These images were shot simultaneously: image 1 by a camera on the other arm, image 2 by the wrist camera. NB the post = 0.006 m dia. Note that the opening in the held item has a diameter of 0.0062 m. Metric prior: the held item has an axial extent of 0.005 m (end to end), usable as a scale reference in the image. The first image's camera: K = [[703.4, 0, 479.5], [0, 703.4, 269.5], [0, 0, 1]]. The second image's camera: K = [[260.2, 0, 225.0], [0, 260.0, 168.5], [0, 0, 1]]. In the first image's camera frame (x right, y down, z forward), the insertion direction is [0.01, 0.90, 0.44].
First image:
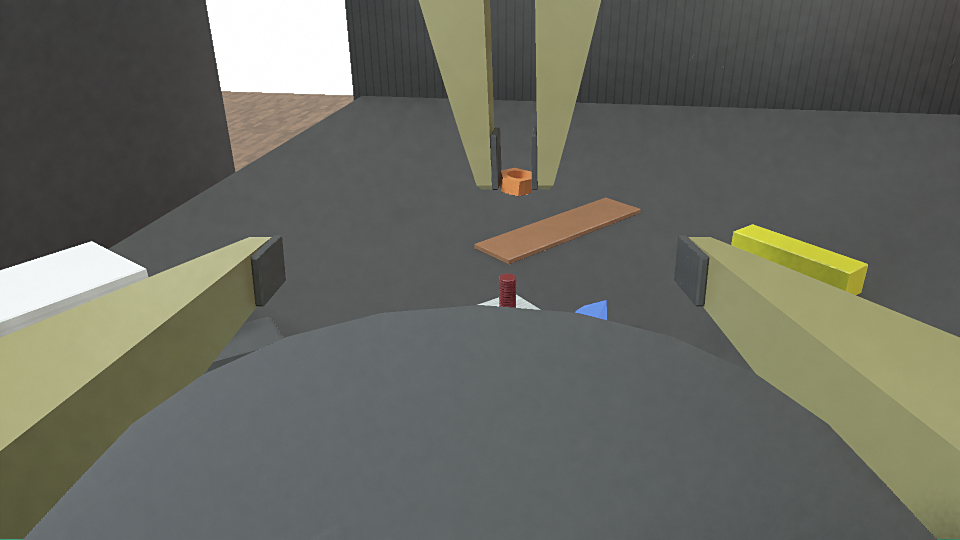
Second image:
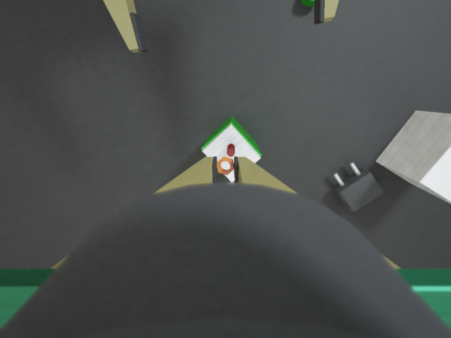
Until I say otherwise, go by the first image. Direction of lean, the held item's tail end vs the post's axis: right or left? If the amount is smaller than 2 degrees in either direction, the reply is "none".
Right

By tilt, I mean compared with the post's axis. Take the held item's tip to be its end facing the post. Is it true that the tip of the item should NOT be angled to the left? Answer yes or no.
yes
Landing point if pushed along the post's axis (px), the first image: [514, 276]
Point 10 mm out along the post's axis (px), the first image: [507, 249]

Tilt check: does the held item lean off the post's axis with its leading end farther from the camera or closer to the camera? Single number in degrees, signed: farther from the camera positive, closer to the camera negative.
4.0
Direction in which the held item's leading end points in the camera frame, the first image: [-0.07, 0.86, 0.50]

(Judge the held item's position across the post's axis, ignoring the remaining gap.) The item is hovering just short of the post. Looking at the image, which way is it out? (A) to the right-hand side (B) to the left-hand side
A

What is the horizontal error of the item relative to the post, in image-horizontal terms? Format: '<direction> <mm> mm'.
right 2 mm
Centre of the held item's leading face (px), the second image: [226, 164]
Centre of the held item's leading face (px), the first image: [515, 189]
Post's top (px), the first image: [507, 277]
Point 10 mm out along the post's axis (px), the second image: [230, 156]
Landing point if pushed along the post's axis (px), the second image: [227, 153]
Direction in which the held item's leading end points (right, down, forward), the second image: [0.13, -0.22, 0.97]
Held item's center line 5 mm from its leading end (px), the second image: [225, 166]
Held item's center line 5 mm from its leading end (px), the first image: [517, 174]
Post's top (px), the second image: [230, 152]
